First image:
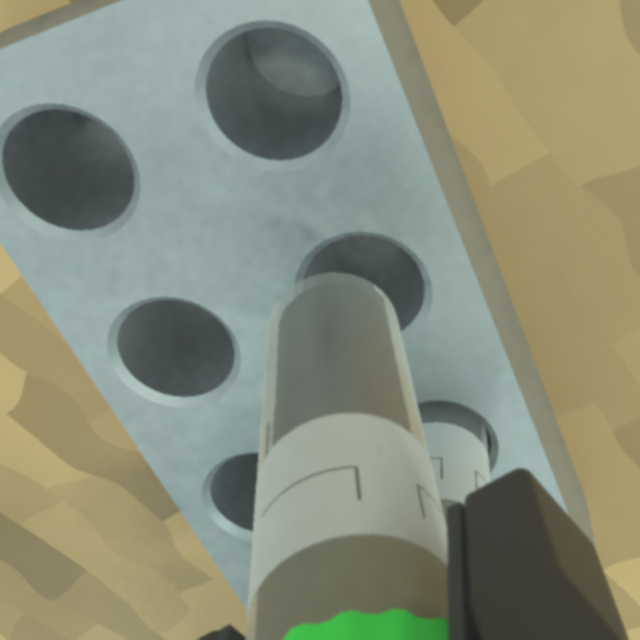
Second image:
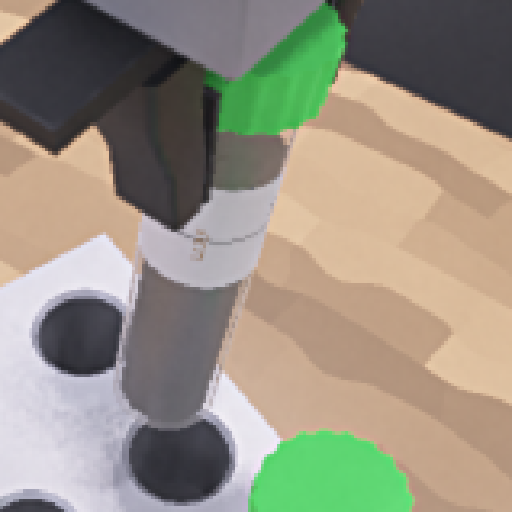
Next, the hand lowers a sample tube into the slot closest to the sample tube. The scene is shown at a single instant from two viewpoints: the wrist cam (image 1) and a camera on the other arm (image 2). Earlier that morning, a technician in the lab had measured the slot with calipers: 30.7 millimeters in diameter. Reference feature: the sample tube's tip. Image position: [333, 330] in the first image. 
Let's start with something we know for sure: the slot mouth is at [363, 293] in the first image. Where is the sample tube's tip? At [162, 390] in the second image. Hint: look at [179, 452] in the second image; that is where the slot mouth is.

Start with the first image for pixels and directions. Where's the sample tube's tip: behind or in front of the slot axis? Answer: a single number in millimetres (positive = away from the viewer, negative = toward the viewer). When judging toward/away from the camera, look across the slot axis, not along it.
-6
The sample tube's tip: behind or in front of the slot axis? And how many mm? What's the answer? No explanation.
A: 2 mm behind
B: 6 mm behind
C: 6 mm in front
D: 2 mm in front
C
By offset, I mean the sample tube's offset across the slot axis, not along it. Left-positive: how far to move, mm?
-5 mm
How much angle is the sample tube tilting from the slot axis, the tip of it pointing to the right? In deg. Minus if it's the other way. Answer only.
-7
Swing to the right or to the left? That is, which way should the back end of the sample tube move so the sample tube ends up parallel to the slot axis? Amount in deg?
Left, 7 deg
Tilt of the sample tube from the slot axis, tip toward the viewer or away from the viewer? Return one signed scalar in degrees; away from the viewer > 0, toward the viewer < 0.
7
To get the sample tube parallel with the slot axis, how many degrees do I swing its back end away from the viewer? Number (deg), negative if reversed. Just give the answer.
7
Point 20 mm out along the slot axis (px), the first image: [357, 337]
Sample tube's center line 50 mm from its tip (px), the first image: [344, 464]
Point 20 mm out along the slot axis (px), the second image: [182, 420]
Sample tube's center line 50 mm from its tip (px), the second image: [193, 264]
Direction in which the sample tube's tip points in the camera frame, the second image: [-0.08, 0.60, 0.80]
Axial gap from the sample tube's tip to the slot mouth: 27 mm
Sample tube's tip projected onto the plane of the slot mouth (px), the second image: [159, 436]
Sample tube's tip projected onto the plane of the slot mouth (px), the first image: [344, 270]
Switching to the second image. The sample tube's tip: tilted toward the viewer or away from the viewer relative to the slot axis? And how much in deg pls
Toward, 8 deg
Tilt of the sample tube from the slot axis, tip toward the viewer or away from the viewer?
Toward
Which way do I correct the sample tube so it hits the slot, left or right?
right
